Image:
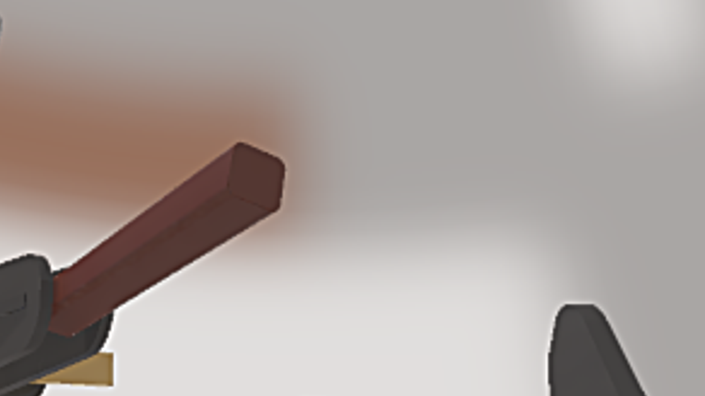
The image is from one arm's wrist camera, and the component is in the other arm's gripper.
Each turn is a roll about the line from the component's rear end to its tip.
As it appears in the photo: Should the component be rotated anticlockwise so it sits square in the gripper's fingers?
Yes
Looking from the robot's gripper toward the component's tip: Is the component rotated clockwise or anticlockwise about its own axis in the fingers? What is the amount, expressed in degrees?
Anticlockwise, 14°
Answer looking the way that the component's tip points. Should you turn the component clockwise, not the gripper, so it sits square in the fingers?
Yes
